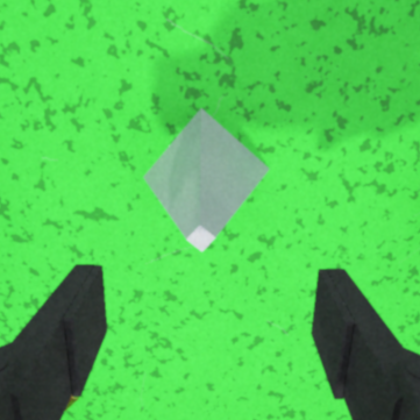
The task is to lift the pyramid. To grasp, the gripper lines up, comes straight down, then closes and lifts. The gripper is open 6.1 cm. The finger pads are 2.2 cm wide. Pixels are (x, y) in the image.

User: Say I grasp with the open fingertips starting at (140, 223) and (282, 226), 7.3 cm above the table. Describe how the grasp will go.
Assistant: It's held firmly, and lifts cleanly.
